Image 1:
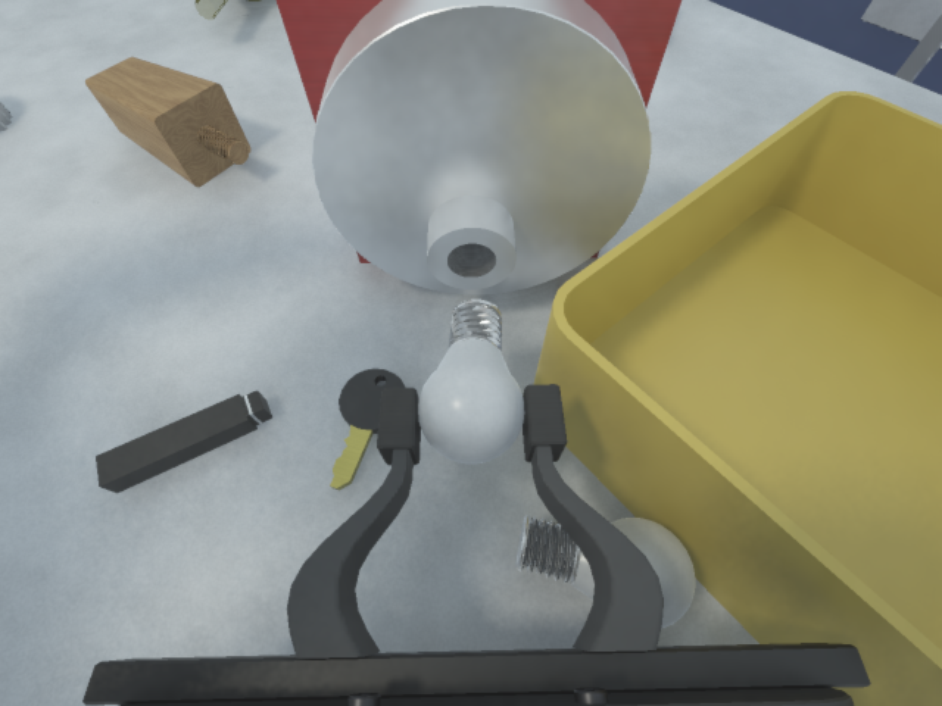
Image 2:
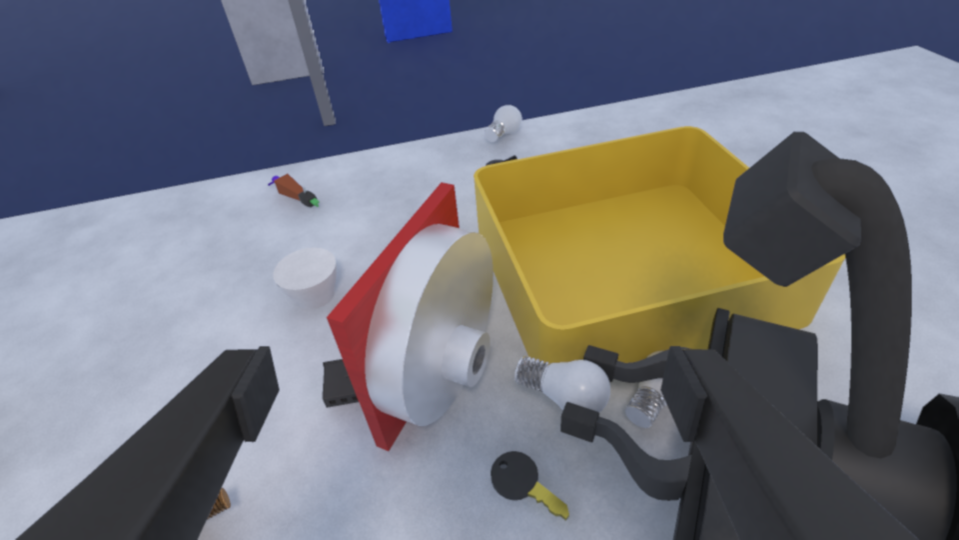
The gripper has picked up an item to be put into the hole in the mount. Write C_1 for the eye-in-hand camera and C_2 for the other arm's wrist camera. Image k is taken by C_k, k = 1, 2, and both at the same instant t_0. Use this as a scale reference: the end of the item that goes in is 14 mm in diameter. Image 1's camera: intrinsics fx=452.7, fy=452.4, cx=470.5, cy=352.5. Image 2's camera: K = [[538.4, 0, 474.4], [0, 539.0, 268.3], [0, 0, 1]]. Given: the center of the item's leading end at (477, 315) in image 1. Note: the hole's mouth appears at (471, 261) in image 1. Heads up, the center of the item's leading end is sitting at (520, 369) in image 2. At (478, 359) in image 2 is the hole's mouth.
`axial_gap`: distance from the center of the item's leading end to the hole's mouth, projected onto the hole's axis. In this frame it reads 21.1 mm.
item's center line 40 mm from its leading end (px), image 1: (468, 450)
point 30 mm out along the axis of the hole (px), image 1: (474, 345)
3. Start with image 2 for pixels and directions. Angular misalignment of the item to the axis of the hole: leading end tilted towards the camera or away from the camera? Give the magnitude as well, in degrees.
away, 7°
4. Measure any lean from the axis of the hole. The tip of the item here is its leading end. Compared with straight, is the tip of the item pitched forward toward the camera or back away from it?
The tip is pitched back away from the camera.
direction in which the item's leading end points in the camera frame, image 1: [0.05, -0.80, 0.60]
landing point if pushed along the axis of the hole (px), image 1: (475, 257)
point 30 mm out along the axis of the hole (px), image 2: (538, 378)
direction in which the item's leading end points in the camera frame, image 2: [-0.86, -0.20, 0.46]
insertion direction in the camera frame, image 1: [-0.02, -0.86, 0.52]
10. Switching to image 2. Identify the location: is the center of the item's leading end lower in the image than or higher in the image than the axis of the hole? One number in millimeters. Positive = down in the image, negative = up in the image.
-2
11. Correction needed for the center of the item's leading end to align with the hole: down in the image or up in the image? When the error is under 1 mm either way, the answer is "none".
down
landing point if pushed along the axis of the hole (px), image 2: (479, 356)
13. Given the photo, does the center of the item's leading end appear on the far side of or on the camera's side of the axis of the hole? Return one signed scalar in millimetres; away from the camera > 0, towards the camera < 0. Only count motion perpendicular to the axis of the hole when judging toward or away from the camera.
-1
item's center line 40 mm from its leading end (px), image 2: (604, 396)
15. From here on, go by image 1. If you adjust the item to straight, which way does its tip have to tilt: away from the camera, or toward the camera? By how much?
Toward the camera, 6 degrees
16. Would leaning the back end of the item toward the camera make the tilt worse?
Yes
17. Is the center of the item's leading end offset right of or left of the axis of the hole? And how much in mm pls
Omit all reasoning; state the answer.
right, 1 mm
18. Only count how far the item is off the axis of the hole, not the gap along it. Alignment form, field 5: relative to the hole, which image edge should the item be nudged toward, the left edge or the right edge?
Left edge
